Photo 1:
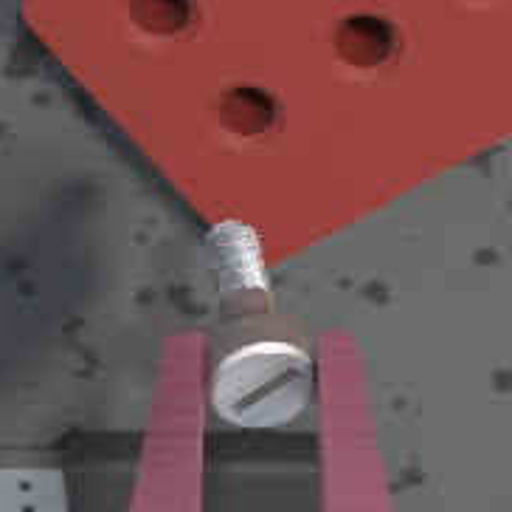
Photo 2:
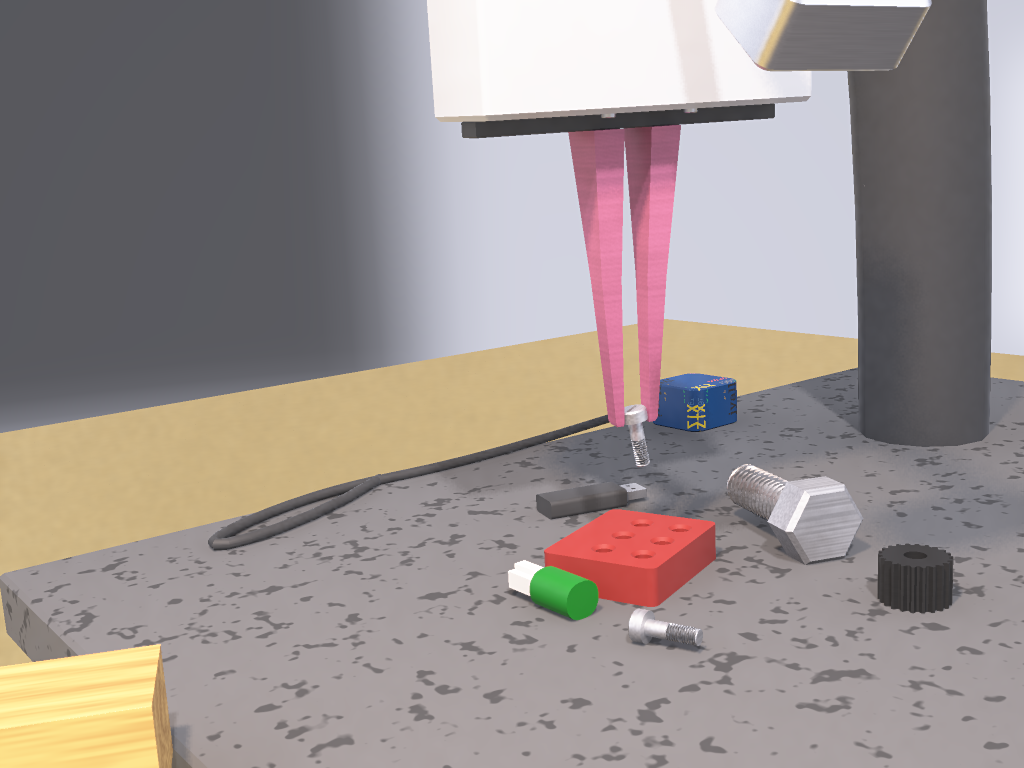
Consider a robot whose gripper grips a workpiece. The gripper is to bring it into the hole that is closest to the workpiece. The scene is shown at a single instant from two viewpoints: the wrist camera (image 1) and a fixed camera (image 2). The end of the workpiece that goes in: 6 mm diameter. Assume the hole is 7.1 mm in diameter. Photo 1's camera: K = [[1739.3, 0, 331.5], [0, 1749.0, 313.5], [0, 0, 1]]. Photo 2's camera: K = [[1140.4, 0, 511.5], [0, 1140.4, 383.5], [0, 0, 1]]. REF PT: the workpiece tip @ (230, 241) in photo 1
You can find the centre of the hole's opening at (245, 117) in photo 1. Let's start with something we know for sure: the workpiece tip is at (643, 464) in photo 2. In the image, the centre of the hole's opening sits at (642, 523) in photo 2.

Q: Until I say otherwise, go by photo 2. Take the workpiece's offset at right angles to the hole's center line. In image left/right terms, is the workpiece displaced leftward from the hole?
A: No
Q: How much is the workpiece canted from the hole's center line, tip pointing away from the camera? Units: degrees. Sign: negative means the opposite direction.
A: 4
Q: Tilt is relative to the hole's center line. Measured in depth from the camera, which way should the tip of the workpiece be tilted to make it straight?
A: Toward the camera
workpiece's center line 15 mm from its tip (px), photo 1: (250, 330)
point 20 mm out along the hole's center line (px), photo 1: (241, 216)
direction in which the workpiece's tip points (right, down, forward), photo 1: [-0.18, -0.64, 0.75]
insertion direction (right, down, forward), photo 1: [-0.01, -0.64, 0.77]
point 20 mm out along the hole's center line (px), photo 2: (640, 476)
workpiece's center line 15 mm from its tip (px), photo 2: (636, 429)
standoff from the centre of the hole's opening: 25.3 mm
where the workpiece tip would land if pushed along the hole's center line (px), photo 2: (644, 523)
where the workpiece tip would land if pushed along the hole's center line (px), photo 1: (237, 113)
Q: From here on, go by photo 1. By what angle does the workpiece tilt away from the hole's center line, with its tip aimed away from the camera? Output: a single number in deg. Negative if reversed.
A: 0
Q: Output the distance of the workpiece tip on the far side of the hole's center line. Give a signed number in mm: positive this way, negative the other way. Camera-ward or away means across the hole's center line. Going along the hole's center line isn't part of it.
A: -0.6
